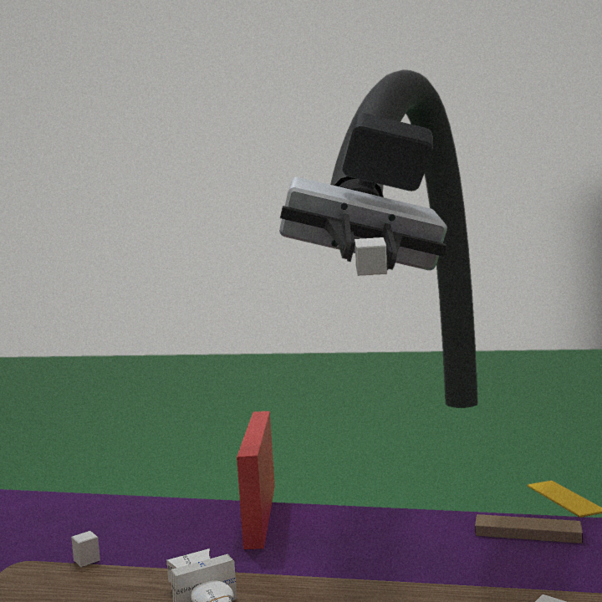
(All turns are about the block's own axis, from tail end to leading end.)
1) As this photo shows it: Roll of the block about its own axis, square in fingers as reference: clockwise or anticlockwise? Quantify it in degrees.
Anticlockwise, 17.0°

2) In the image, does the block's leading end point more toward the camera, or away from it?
Toward

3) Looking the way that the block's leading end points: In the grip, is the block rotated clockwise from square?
Yes
